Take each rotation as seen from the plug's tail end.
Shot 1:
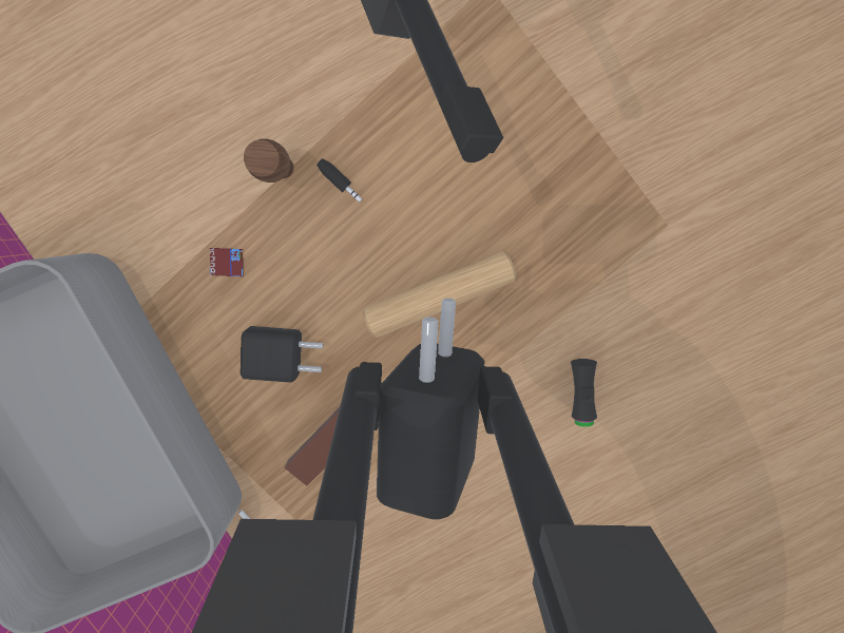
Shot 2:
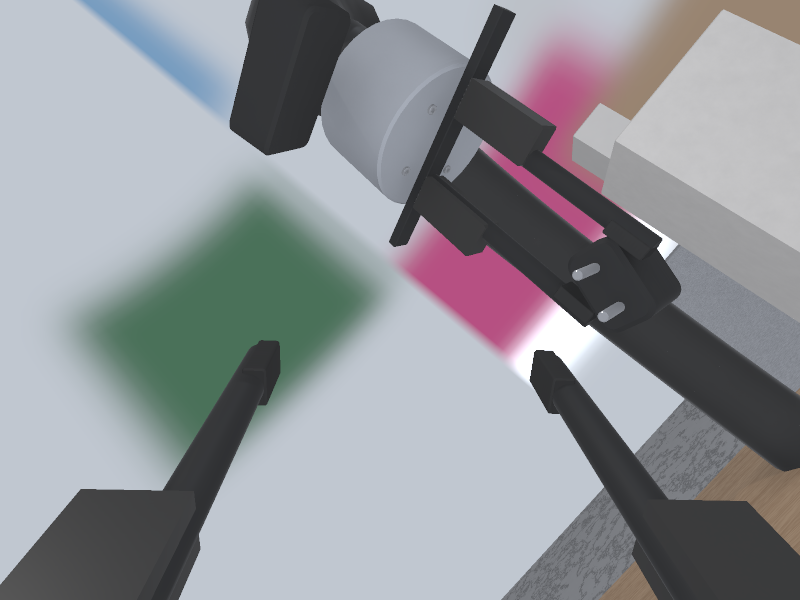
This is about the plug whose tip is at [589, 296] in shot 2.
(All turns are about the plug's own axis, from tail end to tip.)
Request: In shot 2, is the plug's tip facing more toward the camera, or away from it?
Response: toward

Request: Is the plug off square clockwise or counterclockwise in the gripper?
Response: counterclockwise

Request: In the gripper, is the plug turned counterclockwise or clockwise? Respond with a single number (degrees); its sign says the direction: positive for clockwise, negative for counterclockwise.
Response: -20
